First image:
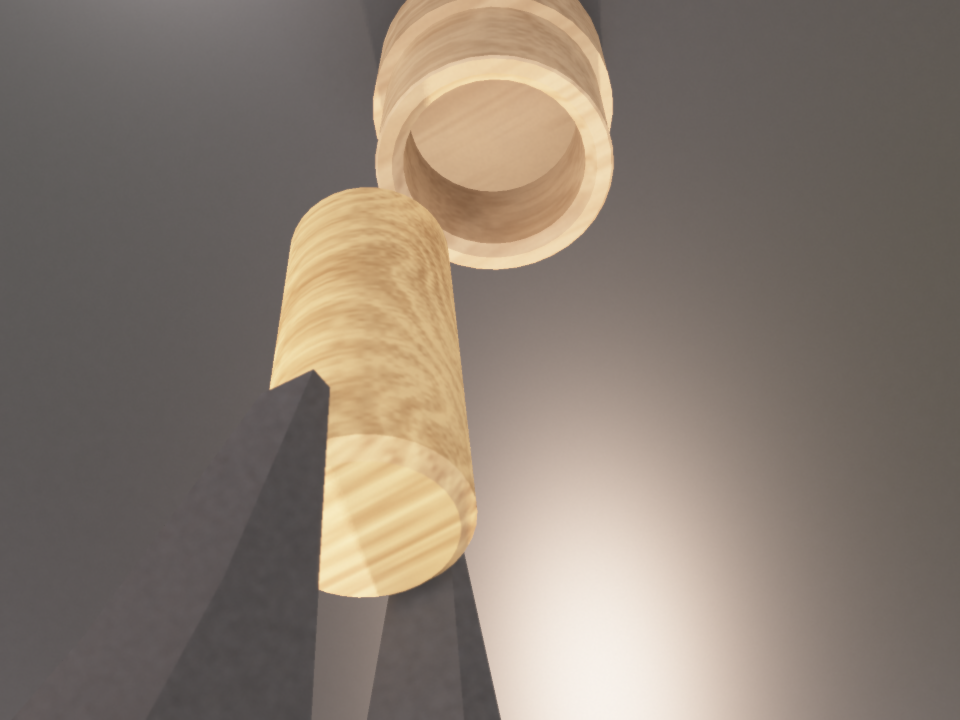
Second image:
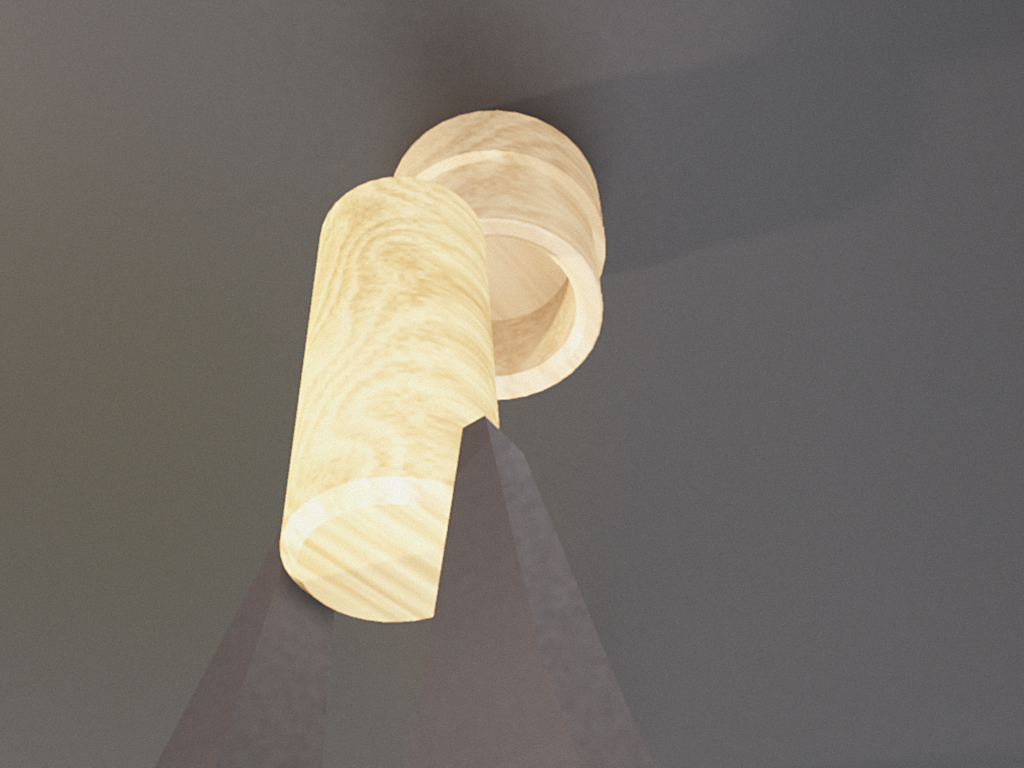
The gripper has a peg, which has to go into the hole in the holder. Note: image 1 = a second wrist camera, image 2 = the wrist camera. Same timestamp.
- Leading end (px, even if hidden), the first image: [370, 253]
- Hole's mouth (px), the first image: [494, 171]
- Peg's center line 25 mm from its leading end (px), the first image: [368, 340]
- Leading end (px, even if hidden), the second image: [403, 240]
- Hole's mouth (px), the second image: [492, 316]
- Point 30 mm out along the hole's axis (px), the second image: [489, 431]
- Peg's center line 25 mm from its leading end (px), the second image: [401, 345]
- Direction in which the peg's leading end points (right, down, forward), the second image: [-0.06, -0.68, 0.73]
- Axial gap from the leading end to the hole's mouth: 6 mm
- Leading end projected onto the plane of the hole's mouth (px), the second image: [406, 220]
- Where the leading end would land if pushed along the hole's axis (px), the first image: [373, 232]

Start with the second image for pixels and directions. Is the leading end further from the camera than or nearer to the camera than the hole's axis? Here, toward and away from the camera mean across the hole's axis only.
Nearer

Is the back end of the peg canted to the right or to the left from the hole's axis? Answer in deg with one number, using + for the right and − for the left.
+4

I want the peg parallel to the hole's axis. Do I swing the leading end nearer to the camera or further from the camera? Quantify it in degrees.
4 degrees further

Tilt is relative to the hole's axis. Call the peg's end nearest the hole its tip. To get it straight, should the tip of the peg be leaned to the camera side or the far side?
Lean it 4° to the far side.
